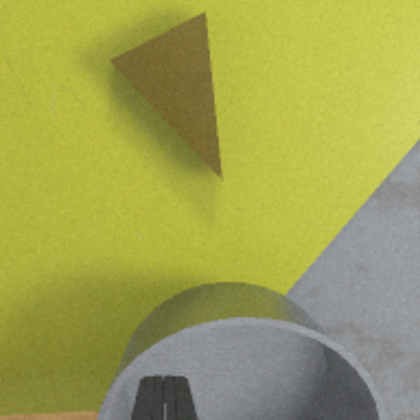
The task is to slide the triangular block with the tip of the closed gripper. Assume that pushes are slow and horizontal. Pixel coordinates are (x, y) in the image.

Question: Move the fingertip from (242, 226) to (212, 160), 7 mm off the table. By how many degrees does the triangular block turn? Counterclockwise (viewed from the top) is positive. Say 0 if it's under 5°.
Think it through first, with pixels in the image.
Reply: In the image, it goes mostly up.
The center of mass is at (179, 86).
The push's line passes through the center of mass.
Pushing up, through the center of mass, slides it with almost no turn.
Answer: 0
